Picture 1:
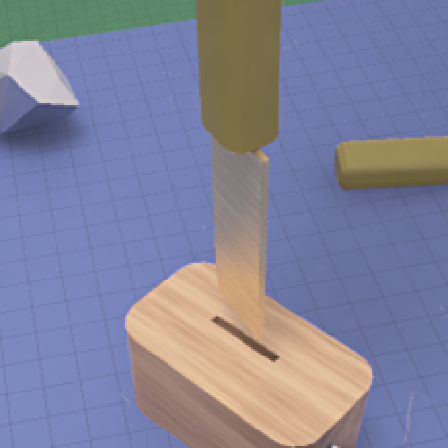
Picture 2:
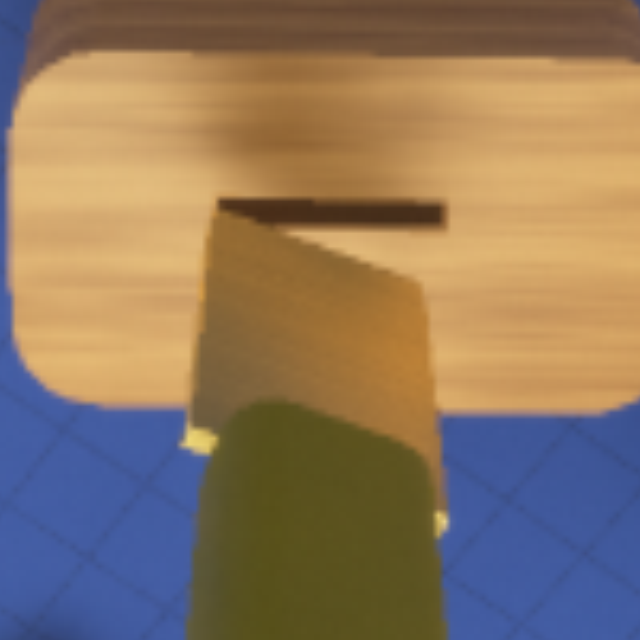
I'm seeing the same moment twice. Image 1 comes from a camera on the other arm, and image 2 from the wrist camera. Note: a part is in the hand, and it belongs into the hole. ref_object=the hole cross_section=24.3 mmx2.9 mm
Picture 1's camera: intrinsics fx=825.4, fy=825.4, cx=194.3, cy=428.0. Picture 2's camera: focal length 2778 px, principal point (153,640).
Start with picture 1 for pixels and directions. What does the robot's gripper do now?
Roll the part 19 deg anticlockwise, as seen from its rear end. Move the part 1.8 mm to the right and 0.8 mm nearer to the camera. Then guide it straight in.
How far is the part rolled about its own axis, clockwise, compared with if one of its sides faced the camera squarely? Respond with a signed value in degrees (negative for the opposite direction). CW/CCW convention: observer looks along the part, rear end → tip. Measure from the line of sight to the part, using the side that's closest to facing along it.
-30
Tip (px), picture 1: (239,314)
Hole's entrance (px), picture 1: (245,338)
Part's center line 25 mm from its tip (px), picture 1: (239,248)
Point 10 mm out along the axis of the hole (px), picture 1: (246,315)
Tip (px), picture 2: (315,248)
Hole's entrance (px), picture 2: (330,214)
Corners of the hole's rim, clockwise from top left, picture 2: (216,199), (445,203), (444,229), (215,225)
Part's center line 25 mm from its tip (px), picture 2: (315,334)
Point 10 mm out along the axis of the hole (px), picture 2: (334,245)
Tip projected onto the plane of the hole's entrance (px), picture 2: (312,218)
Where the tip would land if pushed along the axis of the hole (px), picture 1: (239,335)
